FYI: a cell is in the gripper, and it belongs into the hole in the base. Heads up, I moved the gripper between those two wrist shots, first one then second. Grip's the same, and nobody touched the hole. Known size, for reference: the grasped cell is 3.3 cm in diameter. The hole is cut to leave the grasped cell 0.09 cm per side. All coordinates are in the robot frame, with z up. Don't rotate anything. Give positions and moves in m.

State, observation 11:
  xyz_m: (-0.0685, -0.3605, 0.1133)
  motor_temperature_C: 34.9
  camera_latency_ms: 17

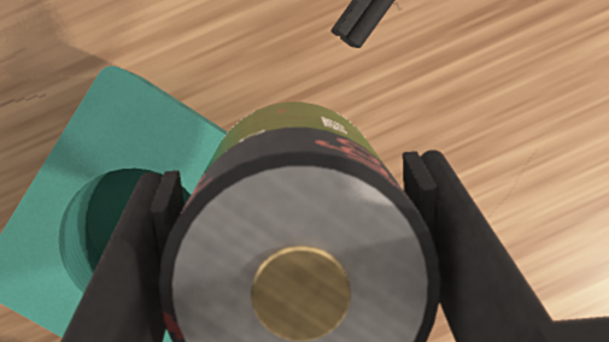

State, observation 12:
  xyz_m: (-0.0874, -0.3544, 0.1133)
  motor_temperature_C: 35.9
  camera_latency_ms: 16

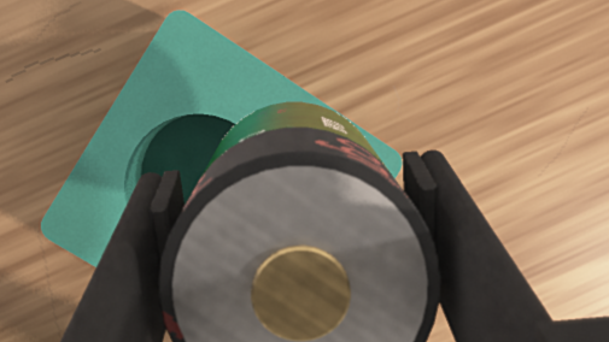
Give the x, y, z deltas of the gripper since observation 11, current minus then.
(-0.0189, 0.0061, 0.0000)
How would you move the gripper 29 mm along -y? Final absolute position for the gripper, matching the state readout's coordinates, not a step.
(-0.0874, -0.3834, 0.1133)
